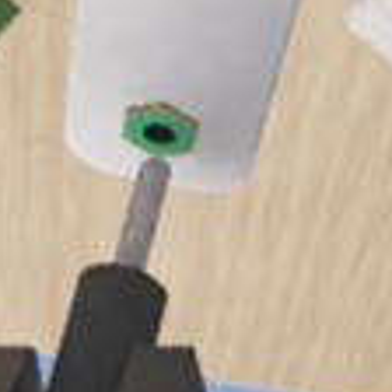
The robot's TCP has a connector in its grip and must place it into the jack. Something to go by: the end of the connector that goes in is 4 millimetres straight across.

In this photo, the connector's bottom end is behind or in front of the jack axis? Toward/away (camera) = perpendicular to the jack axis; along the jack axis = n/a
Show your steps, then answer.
Tip at (156, 164), jack at (159, 134)
Gap along the axis ≈ 7.9 mm
Pushed straight in, it lands at (166, 113)
Its miss has a component of 21.7 px toward the viewer
Scale that way ≈ 4.82 px/mm
Offset = 21.7 / 4.82 = 4.5 mm
Answer: in front
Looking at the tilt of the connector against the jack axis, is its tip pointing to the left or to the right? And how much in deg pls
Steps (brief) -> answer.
Tip at (156, 164)
30 mm back along its center line: (99, 378)
If it were straight, that would be at (114, 379)
The difference has a component of 15.4 px to the left
At about 9.11 px/mm, that's 15.4 / 9.11 = 1.7 mm
Its tail end leans asin(1.7 / 30) = 3° that way, so its tip points to the right
Answer: right, 3°
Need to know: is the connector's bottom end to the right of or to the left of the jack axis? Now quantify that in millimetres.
right, 0.4 mm
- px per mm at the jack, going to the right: 8.0
